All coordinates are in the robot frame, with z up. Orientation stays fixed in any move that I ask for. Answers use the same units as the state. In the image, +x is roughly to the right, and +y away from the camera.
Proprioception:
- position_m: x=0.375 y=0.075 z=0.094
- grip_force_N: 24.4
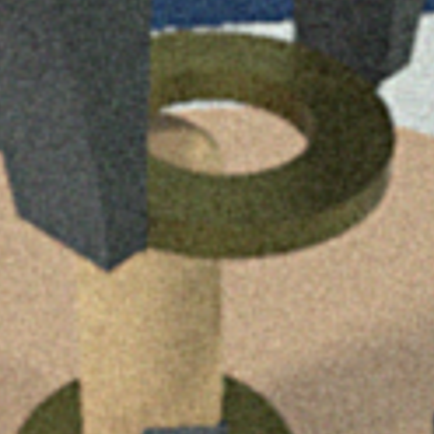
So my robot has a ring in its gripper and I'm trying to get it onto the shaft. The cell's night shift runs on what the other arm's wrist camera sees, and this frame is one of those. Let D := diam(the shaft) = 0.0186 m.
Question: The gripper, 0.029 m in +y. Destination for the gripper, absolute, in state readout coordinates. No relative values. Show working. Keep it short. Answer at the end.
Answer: Now at x=0.375 y=0.075 z=0.094
Move by x=0.000 y=0.029 z=0.000
x: 0.375 + 0.000 = 0.375
y: 0.075 + 0.029 = 0.104
z: 0.094 + 0.000 = 0.094
Answer: x=0.375 y=0.104 z=0.094
